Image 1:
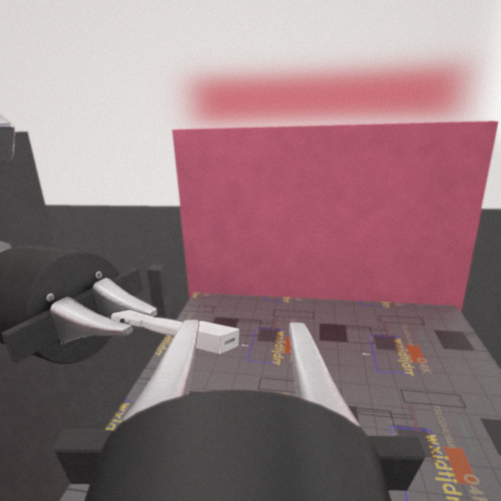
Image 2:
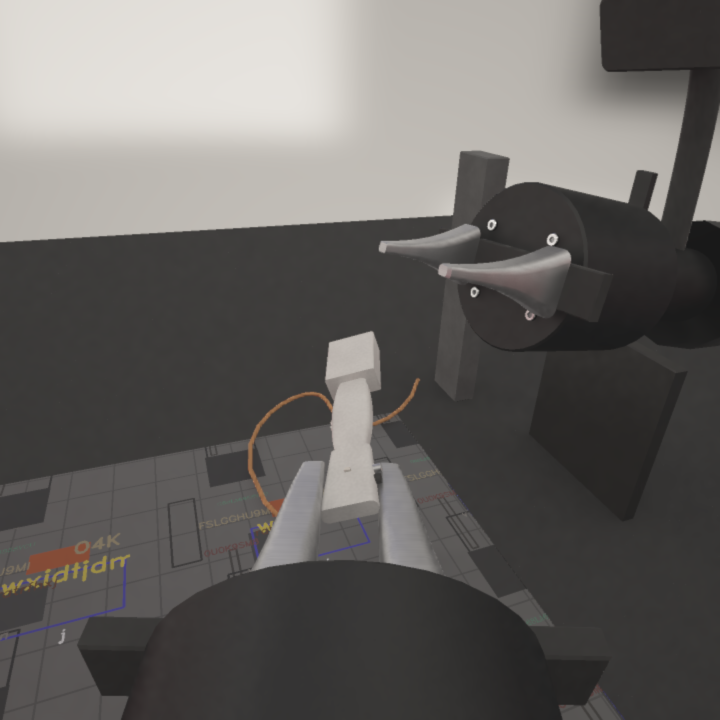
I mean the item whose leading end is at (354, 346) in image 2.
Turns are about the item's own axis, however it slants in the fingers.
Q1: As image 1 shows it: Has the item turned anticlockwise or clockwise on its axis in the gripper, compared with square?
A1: Clockwise
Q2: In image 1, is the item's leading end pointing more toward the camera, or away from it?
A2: Toward
